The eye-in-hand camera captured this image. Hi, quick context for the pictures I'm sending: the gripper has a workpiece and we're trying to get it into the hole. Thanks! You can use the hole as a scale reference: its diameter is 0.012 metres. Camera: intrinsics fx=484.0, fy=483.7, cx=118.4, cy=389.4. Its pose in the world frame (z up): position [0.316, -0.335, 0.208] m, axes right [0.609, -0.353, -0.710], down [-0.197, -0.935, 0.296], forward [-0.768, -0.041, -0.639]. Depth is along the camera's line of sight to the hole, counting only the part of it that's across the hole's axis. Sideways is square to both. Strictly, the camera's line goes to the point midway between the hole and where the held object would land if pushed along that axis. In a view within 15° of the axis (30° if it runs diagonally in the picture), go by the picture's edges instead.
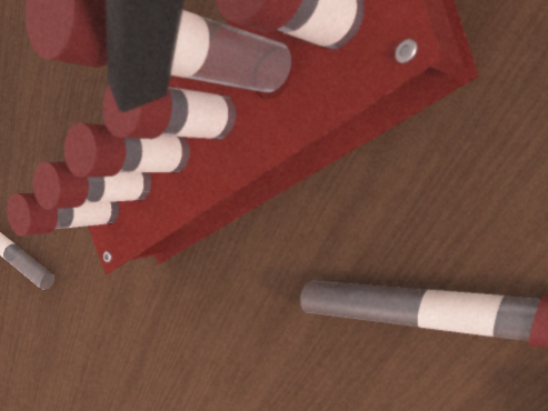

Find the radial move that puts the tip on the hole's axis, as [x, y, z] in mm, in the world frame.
[-1.3, -0.5, 0.0]
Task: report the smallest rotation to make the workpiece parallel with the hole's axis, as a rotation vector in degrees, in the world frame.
[0, 0, 0]
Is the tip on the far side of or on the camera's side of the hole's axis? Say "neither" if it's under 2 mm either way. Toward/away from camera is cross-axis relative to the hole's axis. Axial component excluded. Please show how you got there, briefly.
Tip at (273, 68), hole at (272, 74)
Gap along the axis ≈ 1.4 mm
Pushed straight in, it lands at (275, 68)
Its miss has a component of 1.8 px towards the camera
Scale that way ≈ 3.18 px/mm
Offset = 1.8 / 3.18 = 0.6 mm
=> neither
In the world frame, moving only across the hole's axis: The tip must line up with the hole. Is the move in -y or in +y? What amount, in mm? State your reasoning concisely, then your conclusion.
Move down in the image ≈ 1.3 mm, along [-0.72, -0.69, 0.00]
Move away from the camera ≈ 0.6 mm, along [-0.69, 0.72, 0.00]
y: 1.3 × -0.69 + 0.6 × 0.72 = -0.5 mm
=> -y, 0.5 mm
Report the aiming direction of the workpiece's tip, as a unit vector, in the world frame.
[0.00, 0.00, -1.00]
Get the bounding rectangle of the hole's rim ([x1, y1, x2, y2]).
[252, 47, 292, 99]
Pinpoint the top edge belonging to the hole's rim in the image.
(280, 47)
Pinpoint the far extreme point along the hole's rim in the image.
(254, 69)
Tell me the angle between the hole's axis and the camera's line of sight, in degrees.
31°
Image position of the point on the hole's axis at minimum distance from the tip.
(269, 73)
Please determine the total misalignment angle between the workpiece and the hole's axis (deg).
0°
